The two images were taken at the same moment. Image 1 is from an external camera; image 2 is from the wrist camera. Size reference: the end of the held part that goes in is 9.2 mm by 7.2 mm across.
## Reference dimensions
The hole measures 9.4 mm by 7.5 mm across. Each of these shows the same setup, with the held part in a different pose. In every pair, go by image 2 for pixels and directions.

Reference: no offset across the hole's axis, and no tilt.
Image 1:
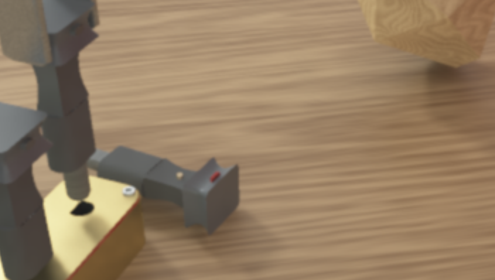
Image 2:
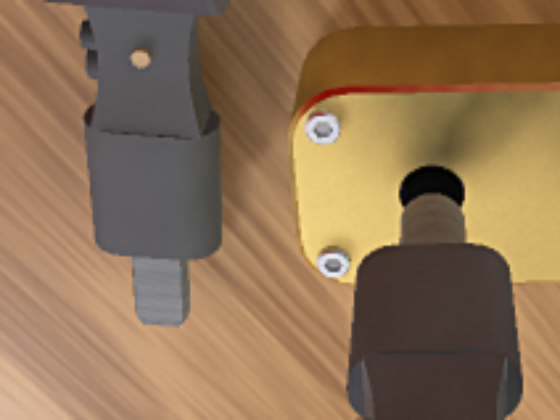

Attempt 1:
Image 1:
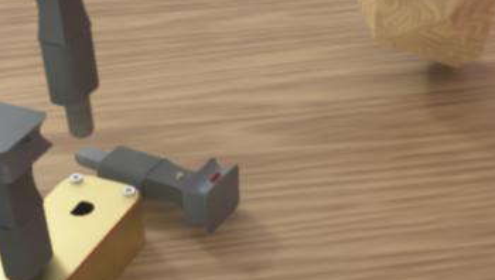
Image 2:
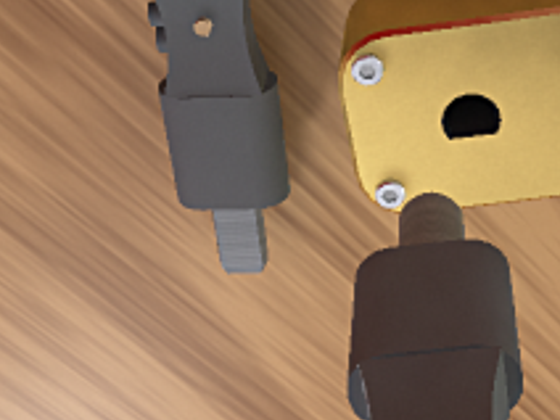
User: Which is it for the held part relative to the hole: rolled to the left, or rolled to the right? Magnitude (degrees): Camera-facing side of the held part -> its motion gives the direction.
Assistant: 1° right

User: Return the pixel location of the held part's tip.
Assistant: (431, 214)

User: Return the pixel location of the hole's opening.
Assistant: (471, 121)
